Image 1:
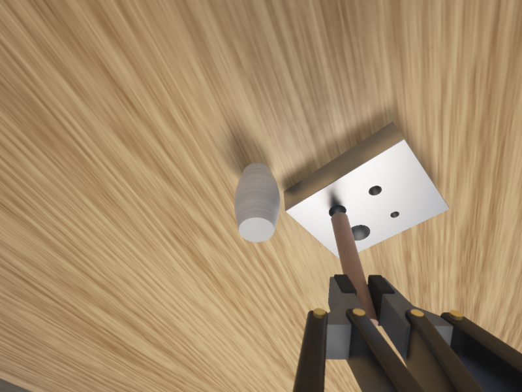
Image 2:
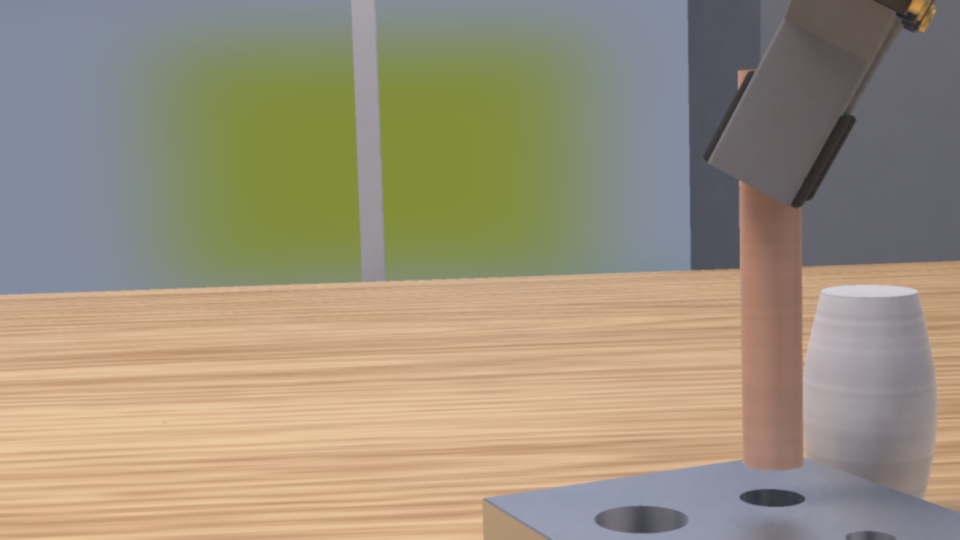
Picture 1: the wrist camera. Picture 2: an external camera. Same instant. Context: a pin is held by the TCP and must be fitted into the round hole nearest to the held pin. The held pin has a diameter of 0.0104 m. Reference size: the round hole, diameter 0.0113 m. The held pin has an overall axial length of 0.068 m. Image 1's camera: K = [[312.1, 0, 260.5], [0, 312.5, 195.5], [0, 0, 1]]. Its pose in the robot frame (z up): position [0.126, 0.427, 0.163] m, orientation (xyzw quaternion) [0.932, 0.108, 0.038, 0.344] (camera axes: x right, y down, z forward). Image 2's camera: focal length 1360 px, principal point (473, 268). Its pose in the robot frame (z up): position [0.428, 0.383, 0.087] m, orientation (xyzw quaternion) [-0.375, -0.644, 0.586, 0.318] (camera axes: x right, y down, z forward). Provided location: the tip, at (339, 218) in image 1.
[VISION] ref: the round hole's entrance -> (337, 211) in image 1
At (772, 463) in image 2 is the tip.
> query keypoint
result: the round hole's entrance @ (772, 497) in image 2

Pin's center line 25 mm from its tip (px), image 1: (347, 250)
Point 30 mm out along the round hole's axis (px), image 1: (347, 248)
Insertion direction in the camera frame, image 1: [0.00, -0.65, 0.76]
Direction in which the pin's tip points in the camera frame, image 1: [0.01, -0.65, 0.76]
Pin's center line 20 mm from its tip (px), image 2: (771, 349)
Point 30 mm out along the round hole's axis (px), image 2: (771, 327)
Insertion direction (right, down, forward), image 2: [0.03, 0.99, 0.11]
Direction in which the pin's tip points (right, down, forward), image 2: [0.03, 0.99, 0.10]
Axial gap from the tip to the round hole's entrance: 6 mm
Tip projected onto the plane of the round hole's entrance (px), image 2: (773, 497)
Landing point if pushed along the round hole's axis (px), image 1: (337, 211)

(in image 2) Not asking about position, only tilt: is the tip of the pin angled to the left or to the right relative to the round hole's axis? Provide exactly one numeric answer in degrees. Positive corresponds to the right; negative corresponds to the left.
0
